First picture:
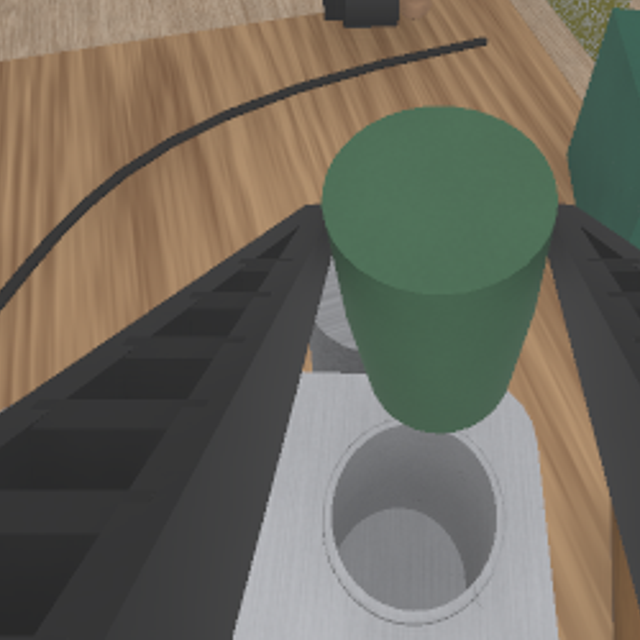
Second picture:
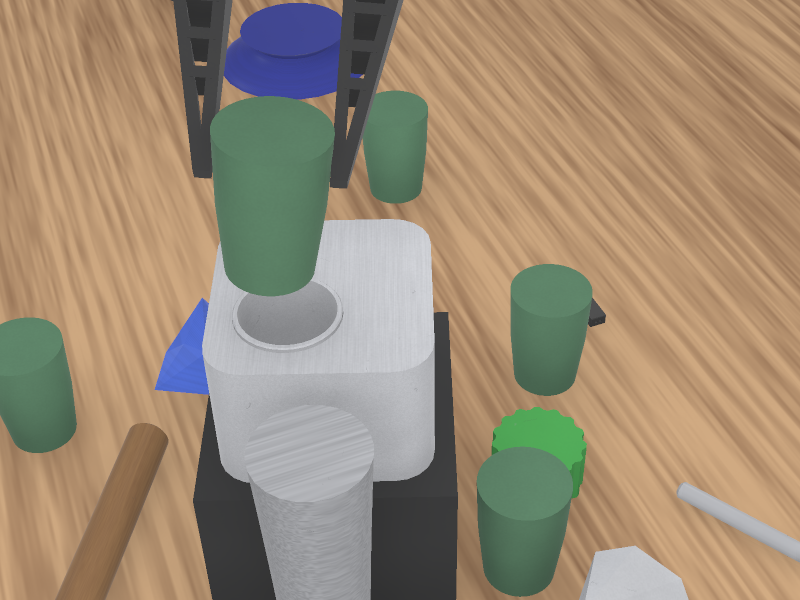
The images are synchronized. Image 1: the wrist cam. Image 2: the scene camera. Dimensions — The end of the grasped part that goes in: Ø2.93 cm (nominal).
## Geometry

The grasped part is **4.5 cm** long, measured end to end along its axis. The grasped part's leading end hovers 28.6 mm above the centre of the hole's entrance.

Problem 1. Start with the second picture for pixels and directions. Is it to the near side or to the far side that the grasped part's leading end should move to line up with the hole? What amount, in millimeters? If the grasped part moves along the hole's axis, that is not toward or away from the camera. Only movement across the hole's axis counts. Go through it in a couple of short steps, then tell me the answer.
The second picture: bottom at [269, 266], hole at [287, 310]
The first picture: bottom at [439, 357], hole at [415, 509]
Let g be the gap along the axis, d the offset away from the second picture's camera, and s the offset to the right in the second picture
s ≈ -3.6 mm
In the second picture it looks 12.5 mm out along the axis: 0.75 g + 0.66 d = 12.5
In the first picture it looks 22.1 mm out along the axis: 0.32 g - 0.88 d - 0.35 s = 22.1
Solving: g = 28.4 mm, d = -13.3 mm
=> Far side, 13.3 mm

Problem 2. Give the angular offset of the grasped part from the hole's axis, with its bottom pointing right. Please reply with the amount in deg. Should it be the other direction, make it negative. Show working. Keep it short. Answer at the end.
Bottom at [269, 266]
30 mm back along its center line: [271, 177]
If it were straight, that would be at [259, 176]
The difference has a component of 12.0 px right
At about 3.9 px/mm, that's 12.0 / 3.9 = 3.1 mm
Its tail end leans asin(3.1 / 30) = 6° that way, so its bottom points left
=> -6

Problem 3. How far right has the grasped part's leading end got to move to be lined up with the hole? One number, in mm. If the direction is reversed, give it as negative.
+3.6

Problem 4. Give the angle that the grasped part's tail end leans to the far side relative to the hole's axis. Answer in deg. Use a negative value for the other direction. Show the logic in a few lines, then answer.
If it were straight, the grasped part would be seen about 51° from end-on
It's seen about 50° from end-on
Its tail end leans 51 - 50 = 1° to the near side, so its bottom points to the far side
=> -1
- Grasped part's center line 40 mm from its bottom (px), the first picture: [439, 210]
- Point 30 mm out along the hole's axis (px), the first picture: [431, 438]
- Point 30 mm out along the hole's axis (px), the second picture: [279, 231]
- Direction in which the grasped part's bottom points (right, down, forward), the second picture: [-0.08, 0.74, 0.66]
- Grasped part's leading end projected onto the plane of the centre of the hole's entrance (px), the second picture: [278, 342]
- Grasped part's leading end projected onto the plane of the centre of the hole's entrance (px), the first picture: [424, 430]
